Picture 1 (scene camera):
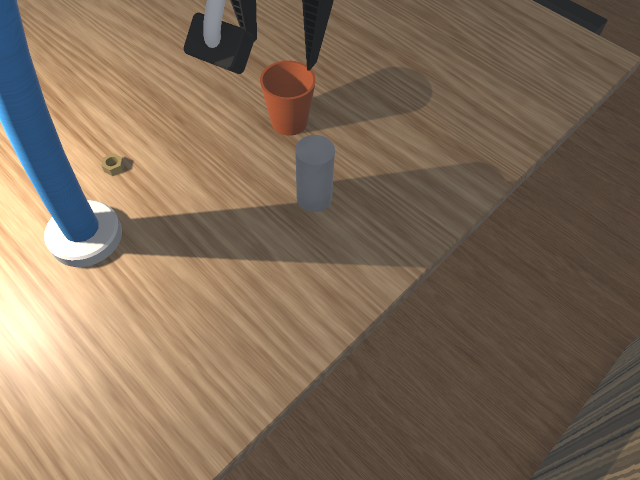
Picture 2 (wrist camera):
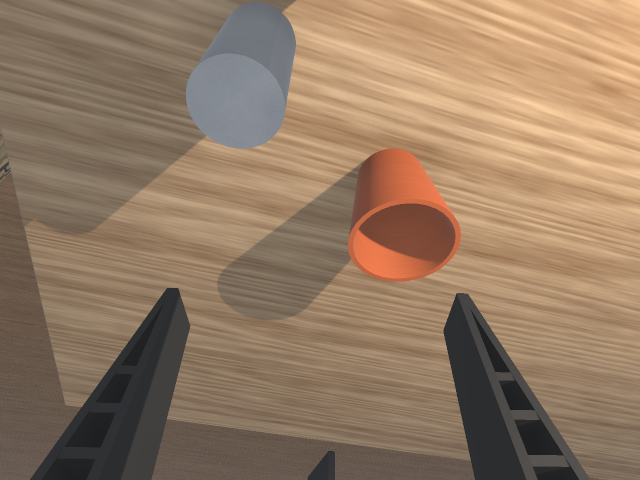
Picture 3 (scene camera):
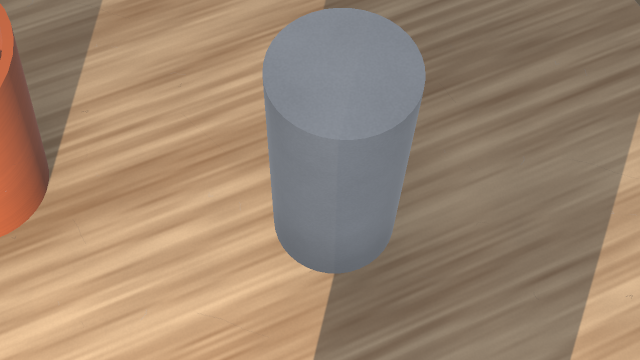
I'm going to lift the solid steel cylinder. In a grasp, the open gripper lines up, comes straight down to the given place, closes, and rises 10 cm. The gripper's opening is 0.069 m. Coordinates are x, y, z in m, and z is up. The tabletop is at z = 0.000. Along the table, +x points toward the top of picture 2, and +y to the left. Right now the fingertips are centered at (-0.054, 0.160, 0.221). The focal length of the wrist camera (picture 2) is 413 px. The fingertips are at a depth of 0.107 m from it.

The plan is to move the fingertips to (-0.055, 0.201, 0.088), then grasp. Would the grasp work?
Yes.

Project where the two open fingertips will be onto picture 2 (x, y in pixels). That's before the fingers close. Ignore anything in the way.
(170, 99) and (307, 102)
